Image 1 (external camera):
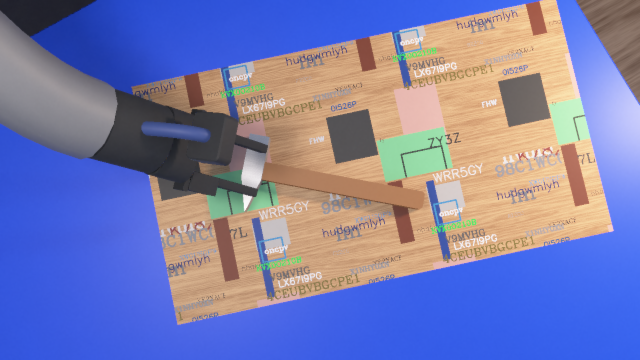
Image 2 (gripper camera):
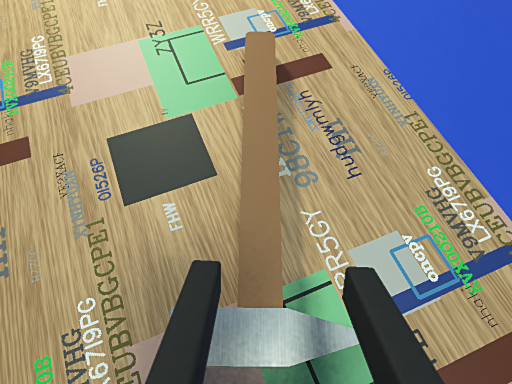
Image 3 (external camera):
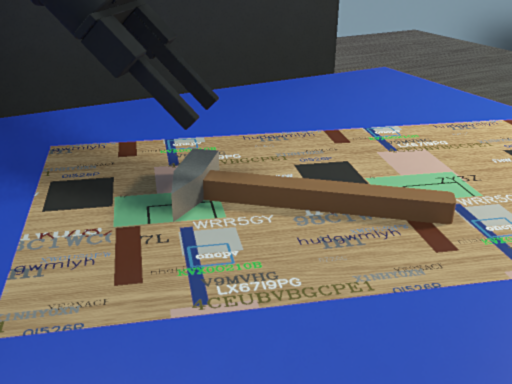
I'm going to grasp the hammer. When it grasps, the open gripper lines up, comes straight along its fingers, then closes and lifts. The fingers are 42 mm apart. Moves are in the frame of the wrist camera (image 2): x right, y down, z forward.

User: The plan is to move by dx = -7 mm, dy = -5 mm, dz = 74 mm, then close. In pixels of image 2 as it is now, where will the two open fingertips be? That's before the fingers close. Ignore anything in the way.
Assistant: [221, 235] and [297, 238]

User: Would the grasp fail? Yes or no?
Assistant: No

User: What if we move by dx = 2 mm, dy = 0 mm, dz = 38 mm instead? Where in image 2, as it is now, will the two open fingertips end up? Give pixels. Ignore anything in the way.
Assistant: [234, 256] and [327, 260]

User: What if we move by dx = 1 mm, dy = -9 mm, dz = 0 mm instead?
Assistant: [224, 249] and [346, 255]
